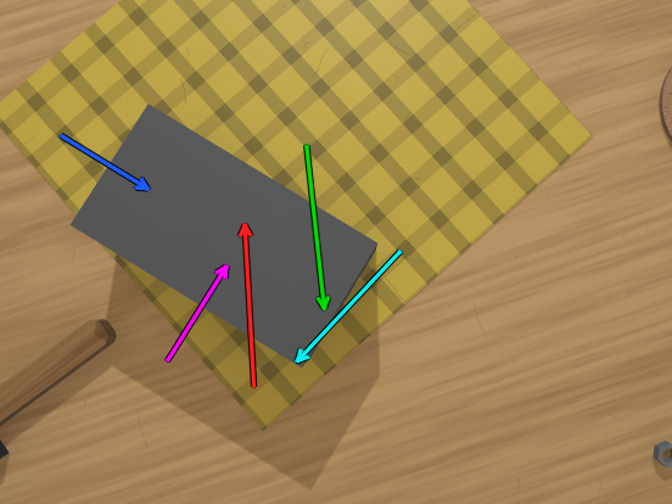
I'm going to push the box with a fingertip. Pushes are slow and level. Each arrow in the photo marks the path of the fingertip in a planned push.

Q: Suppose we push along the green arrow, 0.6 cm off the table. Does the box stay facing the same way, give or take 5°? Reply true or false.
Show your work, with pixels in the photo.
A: The push goes from (306, 146) to (324, 308).
In the photo, it goes mostly down.
The center of mass is at (236, 238). Projected to the push's height, it's at (245, 242).
The push's line passes right of the center of mass.
Pushing down, right of the center of mass, turns it clockwise.
Answer: false
